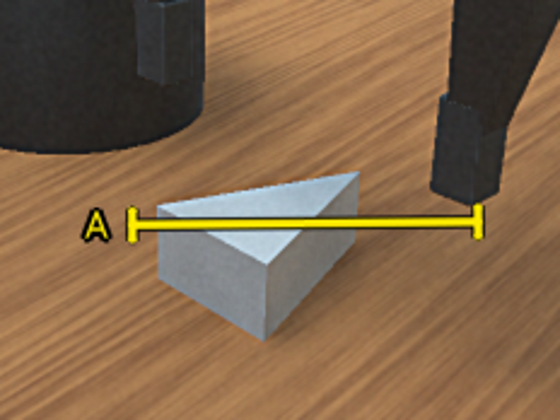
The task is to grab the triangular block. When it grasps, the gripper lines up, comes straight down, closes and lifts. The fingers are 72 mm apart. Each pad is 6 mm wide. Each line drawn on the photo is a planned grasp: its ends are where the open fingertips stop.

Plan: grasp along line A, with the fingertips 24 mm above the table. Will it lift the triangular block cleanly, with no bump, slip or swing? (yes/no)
no
